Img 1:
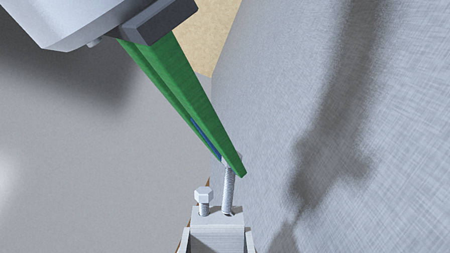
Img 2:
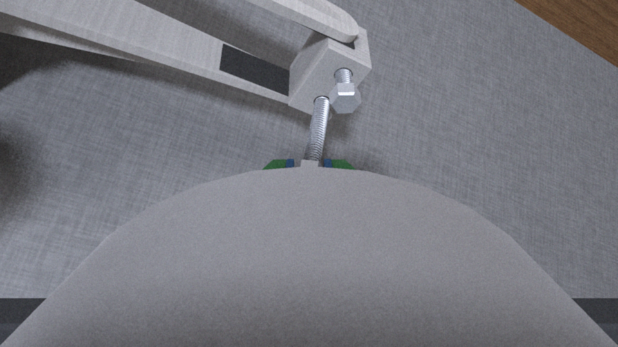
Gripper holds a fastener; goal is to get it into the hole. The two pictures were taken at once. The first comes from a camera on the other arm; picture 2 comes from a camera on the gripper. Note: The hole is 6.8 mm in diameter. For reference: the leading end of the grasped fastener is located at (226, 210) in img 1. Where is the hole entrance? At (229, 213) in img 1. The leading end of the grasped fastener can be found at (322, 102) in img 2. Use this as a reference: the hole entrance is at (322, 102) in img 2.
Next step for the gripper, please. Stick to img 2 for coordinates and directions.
Swing the fastener's tail end 8.2° right, pivoting on its leading end. Shift the fastener 2.1 mm farther from the camera. Then slide it straight in.
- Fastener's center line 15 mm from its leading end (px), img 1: (228, 189)
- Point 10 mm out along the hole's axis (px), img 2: (322, 120)
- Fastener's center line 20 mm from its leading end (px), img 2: (315, 141)
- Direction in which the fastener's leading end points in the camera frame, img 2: [0.14, -0.77, 0.62]
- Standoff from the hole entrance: 2.4 mm
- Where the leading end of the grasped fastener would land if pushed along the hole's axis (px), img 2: (322, 98)
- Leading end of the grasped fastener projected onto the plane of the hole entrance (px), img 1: (226, 214)

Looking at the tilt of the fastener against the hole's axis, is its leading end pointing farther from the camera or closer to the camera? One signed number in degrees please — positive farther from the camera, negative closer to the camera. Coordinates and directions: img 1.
7.2

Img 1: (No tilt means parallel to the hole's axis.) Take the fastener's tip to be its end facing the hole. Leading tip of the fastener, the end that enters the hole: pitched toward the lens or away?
Away

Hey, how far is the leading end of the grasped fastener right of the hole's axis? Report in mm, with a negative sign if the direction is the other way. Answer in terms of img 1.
-1.9

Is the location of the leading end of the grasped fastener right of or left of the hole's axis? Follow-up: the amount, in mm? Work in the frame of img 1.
1.9 mm left
